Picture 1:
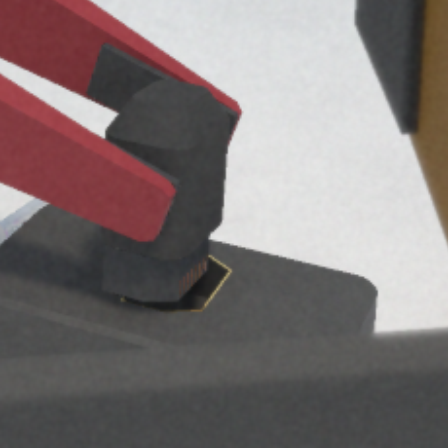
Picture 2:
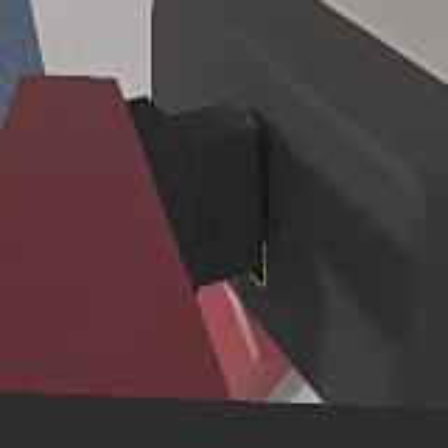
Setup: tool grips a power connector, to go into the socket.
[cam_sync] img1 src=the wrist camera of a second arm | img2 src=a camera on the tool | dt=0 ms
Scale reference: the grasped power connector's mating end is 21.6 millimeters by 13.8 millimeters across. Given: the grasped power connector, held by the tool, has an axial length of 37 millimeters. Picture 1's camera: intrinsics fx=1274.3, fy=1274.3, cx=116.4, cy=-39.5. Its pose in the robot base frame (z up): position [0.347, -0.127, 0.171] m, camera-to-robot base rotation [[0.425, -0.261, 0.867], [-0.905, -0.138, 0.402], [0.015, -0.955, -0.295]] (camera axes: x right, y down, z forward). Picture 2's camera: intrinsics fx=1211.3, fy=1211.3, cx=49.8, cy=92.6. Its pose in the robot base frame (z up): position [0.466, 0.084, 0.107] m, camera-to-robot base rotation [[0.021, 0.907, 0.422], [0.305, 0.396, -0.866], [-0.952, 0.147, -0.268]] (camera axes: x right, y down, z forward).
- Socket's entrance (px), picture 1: (180, 280)
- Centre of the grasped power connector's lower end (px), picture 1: (159, 277)
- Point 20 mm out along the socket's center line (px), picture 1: (184, 187)
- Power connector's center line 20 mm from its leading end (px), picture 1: (165, 179)
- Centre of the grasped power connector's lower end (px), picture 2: (238, 175)
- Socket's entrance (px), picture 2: (243, 191)
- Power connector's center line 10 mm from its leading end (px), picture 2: (169, 194)
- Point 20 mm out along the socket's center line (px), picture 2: (107, 216)
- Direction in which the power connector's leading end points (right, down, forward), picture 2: [0.94, -0.24, 0.23]
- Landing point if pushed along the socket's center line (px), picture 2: (253, 172)
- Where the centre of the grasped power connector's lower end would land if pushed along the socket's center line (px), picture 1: (158, 288)
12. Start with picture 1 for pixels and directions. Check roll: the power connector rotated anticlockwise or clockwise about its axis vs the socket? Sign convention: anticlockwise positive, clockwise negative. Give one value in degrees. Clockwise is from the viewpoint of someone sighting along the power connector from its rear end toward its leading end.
-1
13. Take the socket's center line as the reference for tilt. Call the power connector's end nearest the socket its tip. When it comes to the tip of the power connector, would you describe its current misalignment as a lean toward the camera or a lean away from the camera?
Toward
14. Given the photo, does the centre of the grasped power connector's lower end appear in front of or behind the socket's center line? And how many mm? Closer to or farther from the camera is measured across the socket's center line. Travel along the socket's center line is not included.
3.0 mm in front
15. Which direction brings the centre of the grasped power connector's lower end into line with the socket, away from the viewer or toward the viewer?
Away
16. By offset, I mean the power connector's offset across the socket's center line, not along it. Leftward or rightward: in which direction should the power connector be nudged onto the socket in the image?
Rightward
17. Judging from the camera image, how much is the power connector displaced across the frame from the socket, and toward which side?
4.2 mm toward the left
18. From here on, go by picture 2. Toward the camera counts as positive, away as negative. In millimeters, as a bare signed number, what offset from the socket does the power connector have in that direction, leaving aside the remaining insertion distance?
4.6
